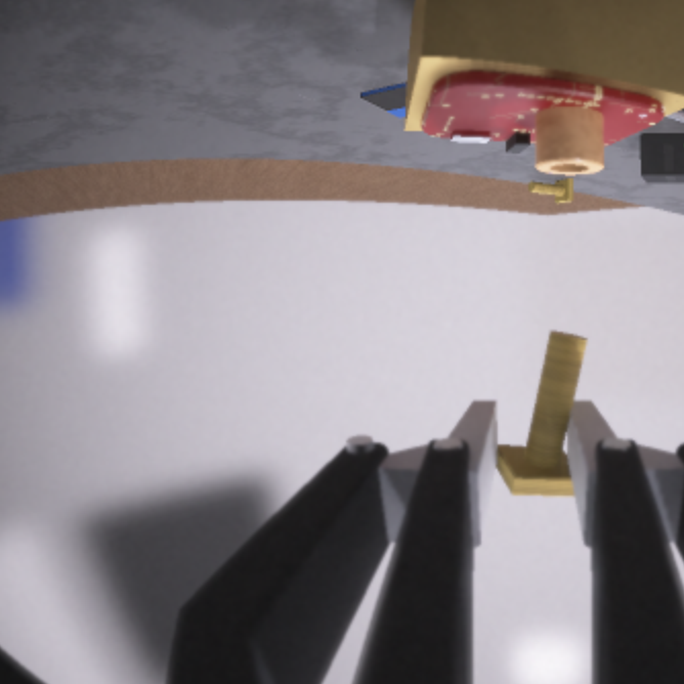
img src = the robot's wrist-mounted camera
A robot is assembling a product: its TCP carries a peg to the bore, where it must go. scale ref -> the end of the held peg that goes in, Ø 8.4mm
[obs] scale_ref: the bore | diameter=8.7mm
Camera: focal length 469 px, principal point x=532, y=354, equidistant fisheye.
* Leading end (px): x=568, y=335
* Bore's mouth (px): x=569, y=168
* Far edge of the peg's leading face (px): x=568, y=333
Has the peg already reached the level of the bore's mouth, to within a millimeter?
No
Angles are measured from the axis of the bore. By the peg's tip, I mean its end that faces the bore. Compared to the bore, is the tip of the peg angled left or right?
Right.
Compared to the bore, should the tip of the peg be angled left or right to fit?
Left.
